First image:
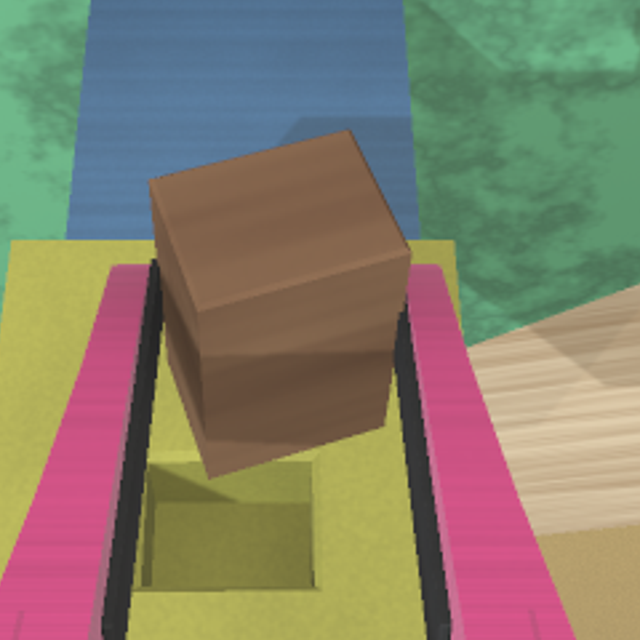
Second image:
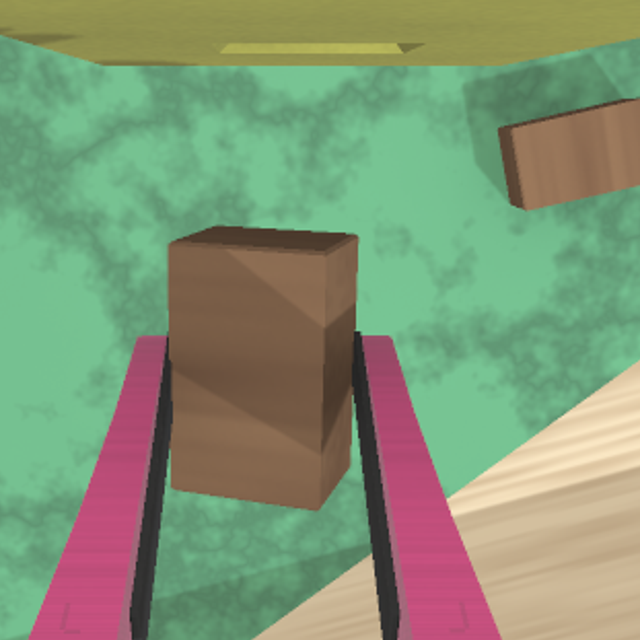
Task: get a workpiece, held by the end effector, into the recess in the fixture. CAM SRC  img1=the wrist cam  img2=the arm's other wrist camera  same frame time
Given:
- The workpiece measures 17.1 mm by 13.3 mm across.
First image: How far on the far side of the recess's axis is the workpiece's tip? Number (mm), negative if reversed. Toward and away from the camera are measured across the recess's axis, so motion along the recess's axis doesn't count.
4
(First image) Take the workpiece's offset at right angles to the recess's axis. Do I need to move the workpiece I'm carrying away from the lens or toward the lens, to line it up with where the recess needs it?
I need to move it toward the lens.
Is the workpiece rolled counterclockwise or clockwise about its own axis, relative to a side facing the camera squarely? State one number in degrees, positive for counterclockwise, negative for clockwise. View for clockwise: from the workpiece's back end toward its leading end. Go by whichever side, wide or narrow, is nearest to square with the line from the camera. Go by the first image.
20
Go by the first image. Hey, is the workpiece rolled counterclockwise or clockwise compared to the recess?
counterclockwise
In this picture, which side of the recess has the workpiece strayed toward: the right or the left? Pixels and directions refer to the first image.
It has strayed toward the right.
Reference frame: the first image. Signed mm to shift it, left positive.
5 mm
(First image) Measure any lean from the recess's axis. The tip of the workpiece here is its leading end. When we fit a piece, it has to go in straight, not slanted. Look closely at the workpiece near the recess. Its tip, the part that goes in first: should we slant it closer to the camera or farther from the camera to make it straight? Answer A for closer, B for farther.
B
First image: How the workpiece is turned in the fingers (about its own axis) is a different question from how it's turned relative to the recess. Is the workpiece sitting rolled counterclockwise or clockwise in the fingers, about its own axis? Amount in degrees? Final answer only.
counterclockwise, 19 degrees
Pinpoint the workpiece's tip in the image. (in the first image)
[274, 395]
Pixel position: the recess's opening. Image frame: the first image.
[228, 519]
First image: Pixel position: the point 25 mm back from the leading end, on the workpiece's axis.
[277, 234]
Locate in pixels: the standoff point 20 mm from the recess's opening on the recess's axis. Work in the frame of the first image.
[221, 432]
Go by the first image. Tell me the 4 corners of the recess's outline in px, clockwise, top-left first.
[147, 458], [312, 458], [314, 583], [140, 583]
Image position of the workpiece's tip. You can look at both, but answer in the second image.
[266, 237]
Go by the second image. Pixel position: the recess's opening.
[315, 48]
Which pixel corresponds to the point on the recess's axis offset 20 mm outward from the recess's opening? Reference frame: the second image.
[313, 251]
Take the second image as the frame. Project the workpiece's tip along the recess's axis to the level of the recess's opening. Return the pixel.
[265, 51]
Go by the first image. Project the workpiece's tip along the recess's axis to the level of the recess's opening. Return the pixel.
[274, 480]
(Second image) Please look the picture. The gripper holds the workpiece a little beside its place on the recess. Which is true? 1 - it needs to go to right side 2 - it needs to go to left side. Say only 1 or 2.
1
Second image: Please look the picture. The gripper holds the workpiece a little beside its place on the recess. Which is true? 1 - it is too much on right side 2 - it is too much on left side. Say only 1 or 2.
2
